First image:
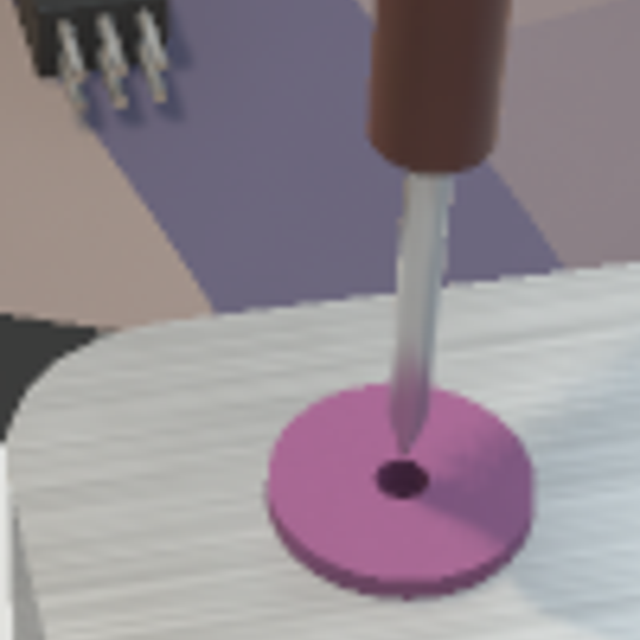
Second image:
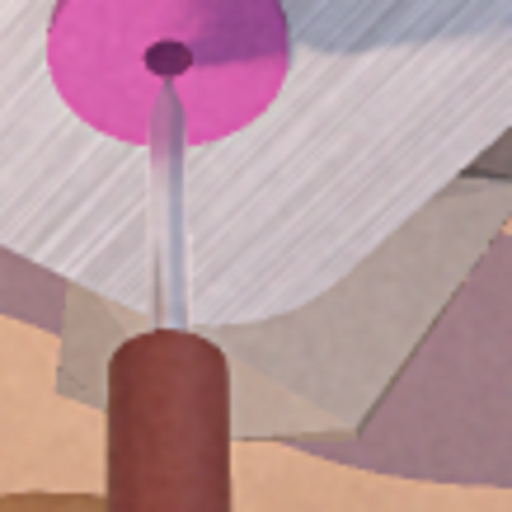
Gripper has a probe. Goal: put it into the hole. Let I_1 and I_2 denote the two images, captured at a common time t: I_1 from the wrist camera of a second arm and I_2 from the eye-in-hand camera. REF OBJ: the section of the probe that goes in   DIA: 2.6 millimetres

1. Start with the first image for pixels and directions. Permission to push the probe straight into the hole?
Yes. It's lined up and straight, so push it straight in.
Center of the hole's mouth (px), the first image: (401, 479)
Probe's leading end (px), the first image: (404, 455)
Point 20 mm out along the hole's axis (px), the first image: (422, 235)
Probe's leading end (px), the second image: (168, 79)
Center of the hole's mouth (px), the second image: (168, 58)
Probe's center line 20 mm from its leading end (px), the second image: (168, 300)
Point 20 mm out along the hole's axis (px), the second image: (168, 277)
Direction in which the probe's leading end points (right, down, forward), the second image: [0.00, -0.79, 0.61]
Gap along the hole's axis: 2 mm
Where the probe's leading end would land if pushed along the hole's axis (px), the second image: (168, 58)
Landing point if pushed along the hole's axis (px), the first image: (402, 478)
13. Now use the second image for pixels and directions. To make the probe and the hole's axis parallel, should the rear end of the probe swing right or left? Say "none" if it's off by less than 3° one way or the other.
none
